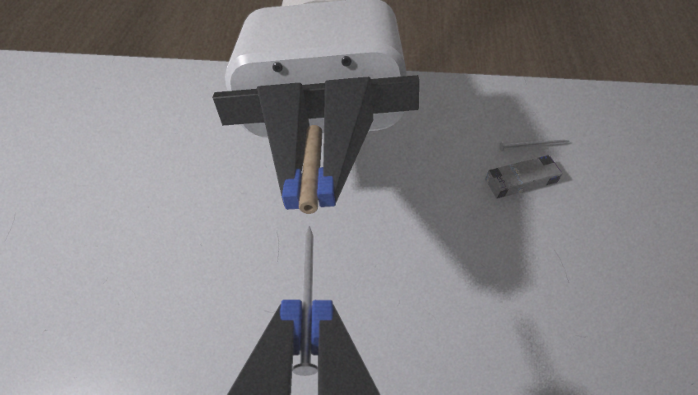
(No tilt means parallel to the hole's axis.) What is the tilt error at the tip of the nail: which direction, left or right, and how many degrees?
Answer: Left, 2°
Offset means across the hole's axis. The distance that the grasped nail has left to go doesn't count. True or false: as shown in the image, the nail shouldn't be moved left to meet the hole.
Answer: False
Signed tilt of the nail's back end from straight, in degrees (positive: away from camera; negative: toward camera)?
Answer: +3°
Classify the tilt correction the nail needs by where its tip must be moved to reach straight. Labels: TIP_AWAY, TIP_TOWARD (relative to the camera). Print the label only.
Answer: TIP_AWAY
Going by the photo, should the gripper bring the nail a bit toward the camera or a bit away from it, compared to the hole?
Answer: A bit away from the camera, 1.2 mm.
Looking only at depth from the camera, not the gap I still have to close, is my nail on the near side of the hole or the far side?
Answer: It's on the near side.
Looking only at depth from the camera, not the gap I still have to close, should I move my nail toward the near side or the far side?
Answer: Toward the far side.
